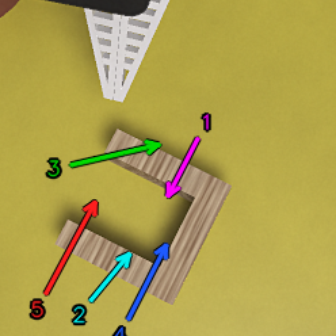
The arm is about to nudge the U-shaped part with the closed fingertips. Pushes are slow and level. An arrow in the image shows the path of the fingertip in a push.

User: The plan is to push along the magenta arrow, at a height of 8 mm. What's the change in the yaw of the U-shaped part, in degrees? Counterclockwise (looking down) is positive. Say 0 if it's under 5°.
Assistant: 0
